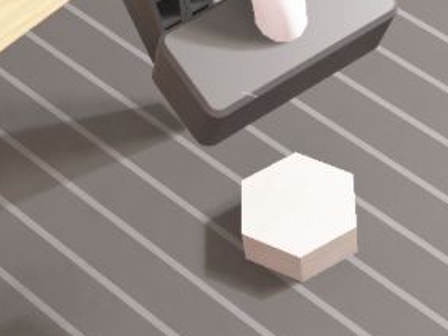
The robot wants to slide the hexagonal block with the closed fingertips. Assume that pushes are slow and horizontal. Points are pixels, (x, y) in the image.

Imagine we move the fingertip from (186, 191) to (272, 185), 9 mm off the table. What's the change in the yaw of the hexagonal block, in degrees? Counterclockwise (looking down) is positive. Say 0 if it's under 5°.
-22
